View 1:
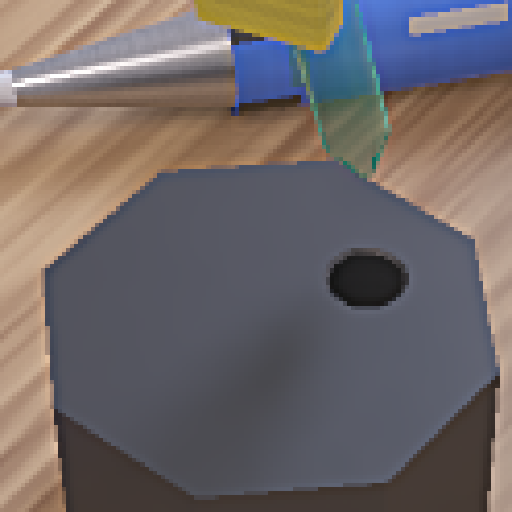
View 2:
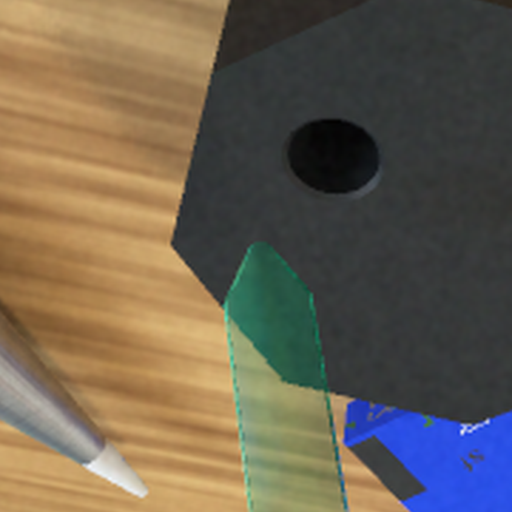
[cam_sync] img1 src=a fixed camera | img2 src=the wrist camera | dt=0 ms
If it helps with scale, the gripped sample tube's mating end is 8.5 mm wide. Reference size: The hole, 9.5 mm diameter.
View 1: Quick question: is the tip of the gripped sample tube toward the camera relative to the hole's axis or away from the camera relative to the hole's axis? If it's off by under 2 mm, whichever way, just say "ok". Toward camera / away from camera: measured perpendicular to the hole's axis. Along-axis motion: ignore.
Away
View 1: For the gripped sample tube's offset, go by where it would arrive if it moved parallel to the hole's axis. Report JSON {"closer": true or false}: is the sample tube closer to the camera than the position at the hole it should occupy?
{"closer": false}
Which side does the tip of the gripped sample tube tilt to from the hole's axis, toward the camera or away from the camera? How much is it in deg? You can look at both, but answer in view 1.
Away, 8.7°
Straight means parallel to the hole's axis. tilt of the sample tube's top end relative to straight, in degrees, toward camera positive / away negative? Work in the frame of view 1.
+8.7°
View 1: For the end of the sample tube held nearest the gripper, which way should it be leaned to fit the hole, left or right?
right
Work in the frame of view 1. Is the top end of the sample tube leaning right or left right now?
Left
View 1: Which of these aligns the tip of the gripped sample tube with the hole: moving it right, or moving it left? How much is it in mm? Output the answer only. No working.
Right, 0.3 mm
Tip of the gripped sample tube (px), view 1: (366, 171)
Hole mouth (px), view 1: (366, 277)
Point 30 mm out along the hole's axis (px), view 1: (369, 97)
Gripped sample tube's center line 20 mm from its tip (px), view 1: (337, 67)
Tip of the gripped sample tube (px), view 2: (260, 249)
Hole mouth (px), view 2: (333, 160)
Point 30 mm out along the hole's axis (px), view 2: (306, 356)
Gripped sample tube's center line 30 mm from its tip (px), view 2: (295, 489)
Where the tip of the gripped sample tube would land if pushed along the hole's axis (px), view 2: (272, 180)
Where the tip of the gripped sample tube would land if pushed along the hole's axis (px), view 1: (365, 237)
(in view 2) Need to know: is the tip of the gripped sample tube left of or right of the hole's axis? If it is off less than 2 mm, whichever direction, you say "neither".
Left
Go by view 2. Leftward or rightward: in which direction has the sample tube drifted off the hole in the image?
Leftward
